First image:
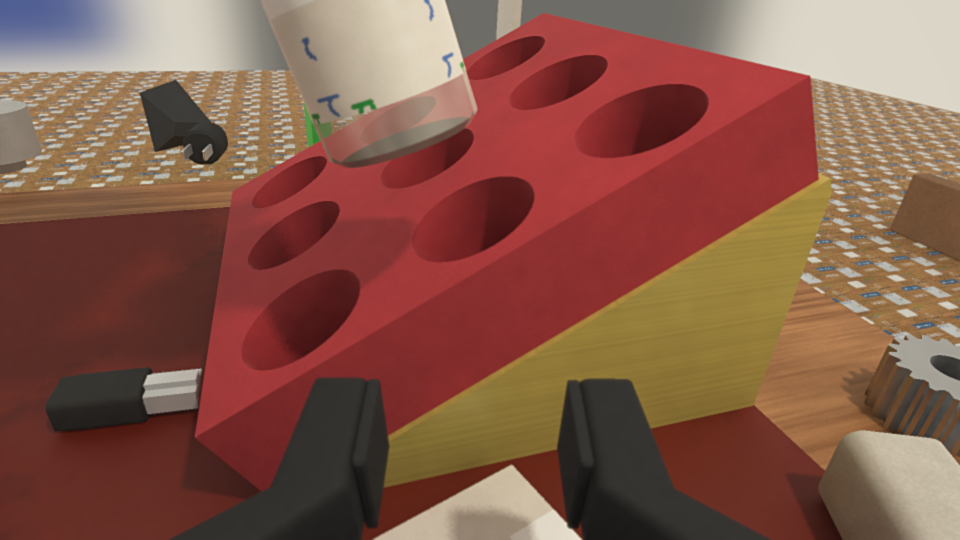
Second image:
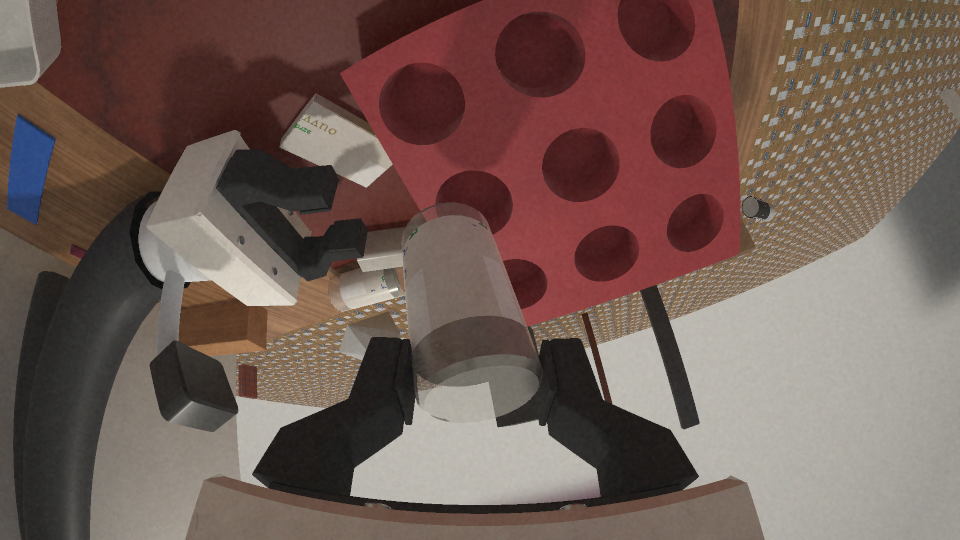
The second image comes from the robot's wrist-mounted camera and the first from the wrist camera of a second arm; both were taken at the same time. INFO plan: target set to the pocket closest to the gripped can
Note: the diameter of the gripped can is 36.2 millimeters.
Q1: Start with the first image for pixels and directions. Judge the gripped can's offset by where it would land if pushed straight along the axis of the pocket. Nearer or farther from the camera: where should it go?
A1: farther
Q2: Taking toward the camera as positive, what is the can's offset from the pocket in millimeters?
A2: 9 mm
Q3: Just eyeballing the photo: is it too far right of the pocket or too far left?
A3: It's too far left.
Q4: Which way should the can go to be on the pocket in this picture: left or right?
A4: right
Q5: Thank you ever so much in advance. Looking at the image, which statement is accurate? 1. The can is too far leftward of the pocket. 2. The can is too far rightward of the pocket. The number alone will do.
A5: 1
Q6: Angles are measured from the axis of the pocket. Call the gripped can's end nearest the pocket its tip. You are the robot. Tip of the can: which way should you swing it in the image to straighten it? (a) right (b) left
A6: a
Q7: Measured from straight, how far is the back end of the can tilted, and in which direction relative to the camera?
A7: 10°, away from the camera
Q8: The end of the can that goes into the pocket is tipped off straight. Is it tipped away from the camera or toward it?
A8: toward
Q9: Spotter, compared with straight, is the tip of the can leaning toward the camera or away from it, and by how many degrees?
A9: Toward the camera, 10°
